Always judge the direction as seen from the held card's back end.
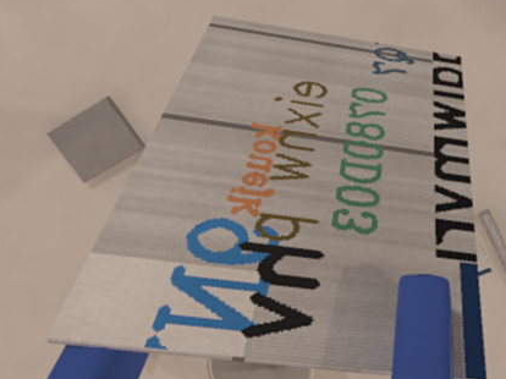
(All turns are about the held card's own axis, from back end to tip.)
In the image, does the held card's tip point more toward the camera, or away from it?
Away

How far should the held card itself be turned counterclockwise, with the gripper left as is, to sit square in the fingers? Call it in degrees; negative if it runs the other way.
+14.9

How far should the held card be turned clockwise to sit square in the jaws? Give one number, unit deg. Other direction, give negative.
-14.9
